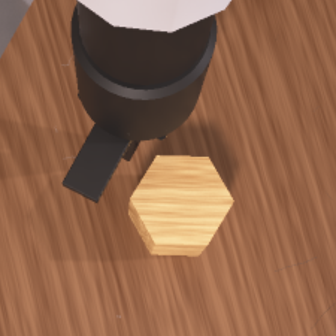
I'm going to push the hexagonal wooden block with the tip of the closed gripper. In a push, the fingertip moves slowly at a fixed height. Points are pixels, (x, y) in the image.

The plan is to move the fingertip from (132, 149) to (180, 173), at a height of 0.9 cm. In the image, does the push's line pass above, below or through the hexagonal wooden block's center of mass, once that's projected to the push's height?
Above it

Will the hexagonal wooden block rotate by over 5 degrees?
Yes
